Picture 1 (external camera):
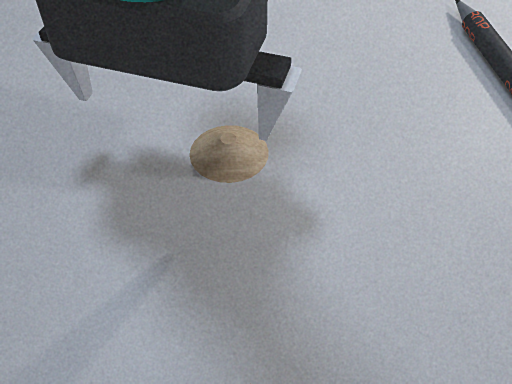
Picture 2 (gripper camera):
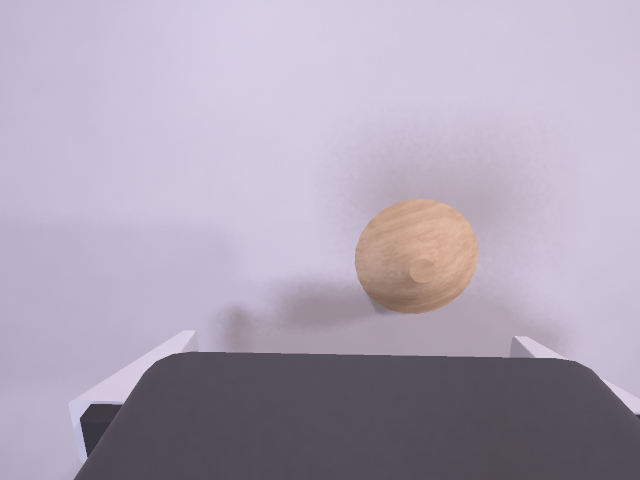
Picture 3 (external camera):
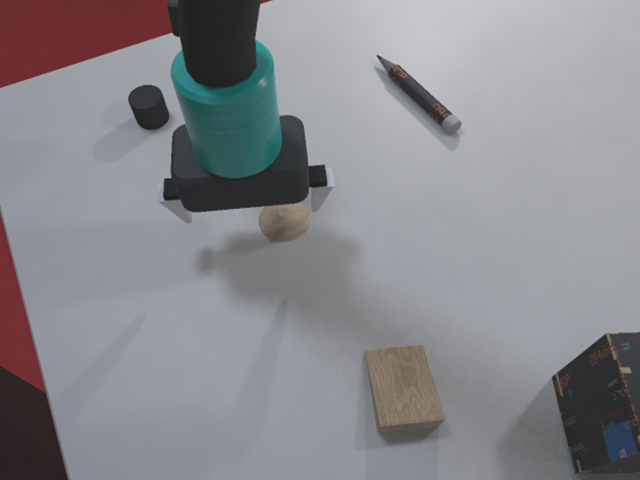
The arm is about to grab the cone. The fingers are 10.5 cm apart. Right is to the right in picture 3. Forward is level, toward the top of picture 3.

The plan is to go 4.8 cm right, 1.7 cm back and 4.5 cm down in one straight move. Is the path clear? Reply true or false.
false
